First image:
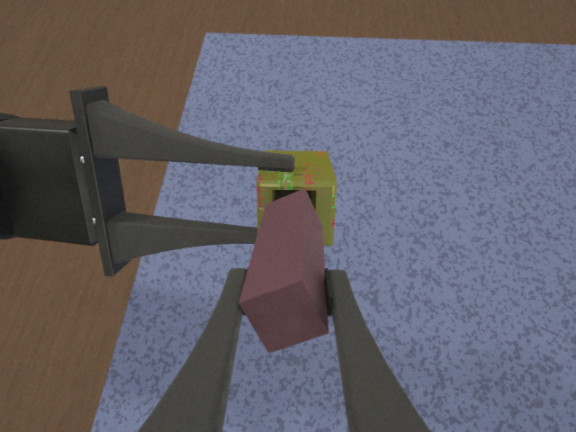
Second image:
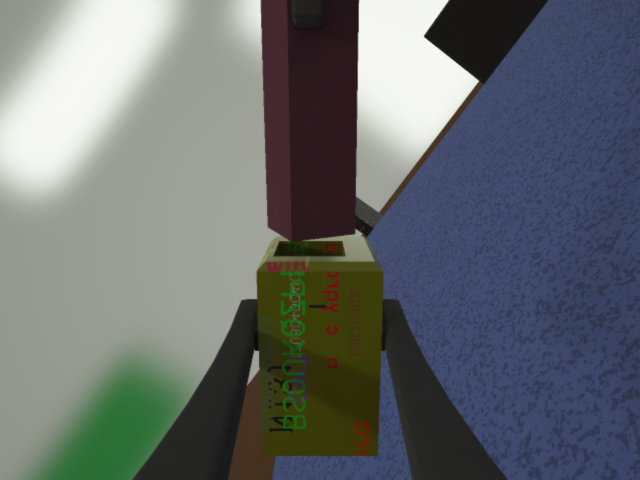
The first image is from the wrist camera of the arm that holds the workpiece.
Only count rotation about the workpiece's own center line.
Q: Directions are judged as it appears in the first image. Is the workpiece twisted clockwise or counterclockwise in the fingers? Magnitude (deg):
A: Counterclockwise, 25°
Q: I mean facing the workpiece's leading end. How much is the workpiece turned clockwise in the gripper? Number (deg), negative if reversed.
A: 25
